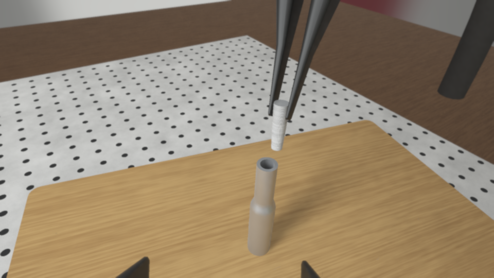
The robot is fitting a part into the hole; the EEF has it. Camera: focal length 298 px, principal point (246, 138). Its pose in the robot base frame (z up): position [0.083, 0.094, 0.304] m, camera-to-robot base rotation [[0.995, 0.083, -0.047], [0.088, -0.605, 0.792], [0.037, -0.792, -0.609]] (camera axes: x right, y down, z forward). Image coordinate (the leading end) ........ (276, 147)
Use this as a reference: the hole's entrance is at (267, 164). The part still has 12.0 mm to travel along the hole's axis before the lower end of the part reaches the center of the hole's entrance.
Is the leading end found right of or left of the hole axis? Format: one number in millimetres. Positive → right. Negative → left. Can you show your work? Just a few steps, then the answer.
Leading end at (276, 147), hole at (267, 164)
Gap along the axis ≈ 12.0 mm
Pushed straight in, it lands at (275, 157)
Its miss has a component of 7.3 px right
Scale that way ≈ 1.12 px/mm
Offset = 7.3 / 1.12 = 6.5 mm
Answer: +6.5
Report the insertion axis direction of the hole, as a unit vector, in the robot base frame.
[0.00, 0.00, -1.00]
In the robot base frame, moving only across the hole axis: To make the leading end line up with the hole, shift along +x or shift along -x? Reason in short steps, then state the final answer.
Move right ≈ -6.5 mm, along [1.00, -0.05, 0.00]
Move farther from the camera ≈ -9.8 mm, along [0.05, 1.00, 0.00]
x: -6.5 × 1.0 + -9.8 × 0.05 = -7.0 mm
Answer: -x
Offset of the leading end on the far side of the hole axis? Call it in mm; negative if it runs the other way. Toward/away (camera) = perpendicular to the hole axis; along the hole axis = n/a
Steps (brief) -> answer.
Leading end at (276, 147), hole at (267, 164)
Gap along the axis ≈ 12.0 mm
Pushed straight in, it lands at (275, 157)
Its miss has a component of 7.2 px farther from the camera
Scale that way ≈ 0.74 px/mm
Offset = 7.2 / 0.74 = 9.7 mm
Answer: +9.7
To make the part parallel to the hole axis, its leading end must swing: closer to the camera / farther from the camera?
Farther
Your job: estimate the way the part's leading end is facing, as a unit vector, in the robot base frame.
[0.00, -0.10, -1.00]
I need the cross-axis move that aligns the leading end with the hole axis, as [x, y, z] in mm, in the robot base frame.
[-7.0, -9.4, 0.0]
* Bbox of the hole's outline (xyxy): [260, 159, 274, 169]
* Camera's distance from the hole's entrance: 26.6 cm
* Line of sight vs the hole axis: 48 deg
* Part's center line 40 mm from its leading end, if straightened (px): (281, 109)
